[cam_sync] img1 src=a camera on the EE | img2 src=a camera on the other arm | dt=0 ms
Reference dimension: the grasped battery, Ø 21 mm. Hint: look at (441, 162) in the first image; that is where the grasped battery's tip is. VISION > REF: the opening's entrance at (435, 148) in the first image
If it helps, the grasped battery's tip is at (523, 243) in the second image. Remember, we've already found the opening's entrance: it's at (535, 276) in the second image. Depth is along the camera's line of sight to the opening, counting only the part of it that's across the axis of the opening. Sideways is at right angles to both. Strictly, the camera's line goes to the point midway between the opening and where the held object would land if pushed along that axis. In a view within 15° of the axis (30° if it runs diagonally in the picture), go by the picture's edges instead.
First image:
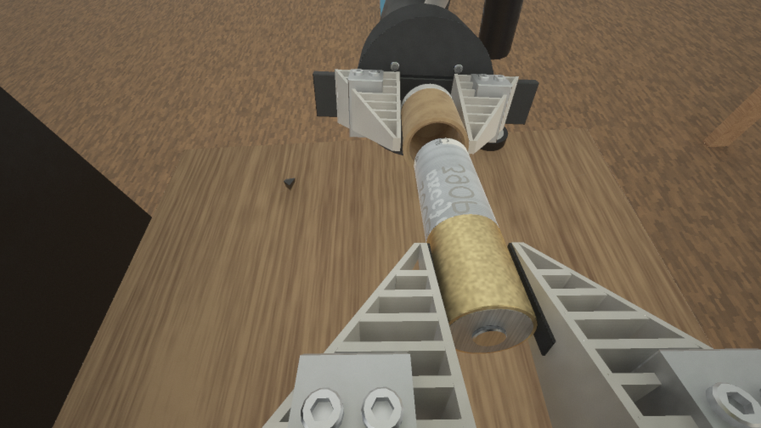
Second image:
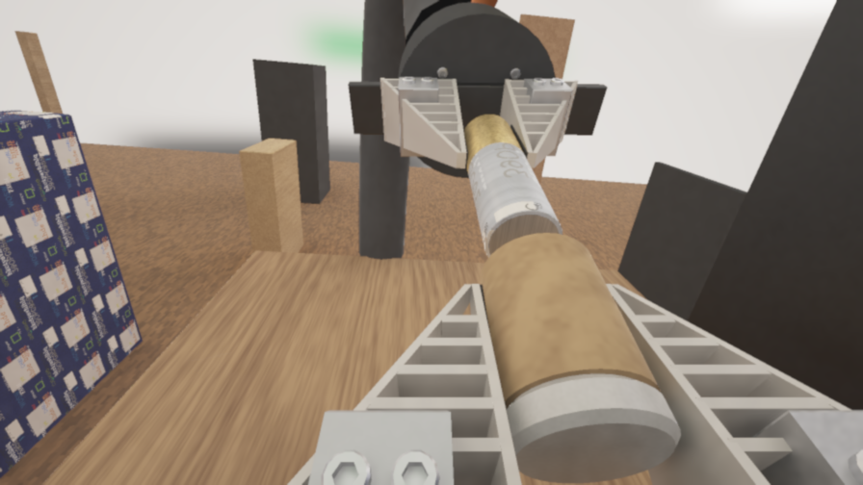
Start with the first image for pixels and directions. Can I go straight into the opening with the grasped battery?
Not yet. Move the grasped battery 0.9 mm left. Then guide it straight in.
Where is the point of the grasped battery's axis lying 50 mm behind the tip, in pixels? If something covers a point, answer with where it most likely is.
(468, 262)
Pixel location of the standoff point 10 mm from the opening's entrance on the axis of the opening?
(438, 161)
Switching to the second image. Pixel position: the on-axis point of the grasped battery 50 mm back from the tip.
(494, 160)
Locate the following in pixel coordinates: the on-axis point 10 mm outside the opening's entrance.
(527, 249)
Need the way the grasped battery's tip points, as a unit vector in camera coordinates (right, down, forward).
[0.02, 0.63, -0.78]
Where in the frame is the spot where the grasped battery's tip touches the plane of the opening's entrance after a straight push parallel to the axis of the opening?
(533, 274)
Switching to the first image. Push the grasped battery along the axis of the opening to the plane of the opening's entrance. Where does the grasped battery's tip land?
(437, 147)
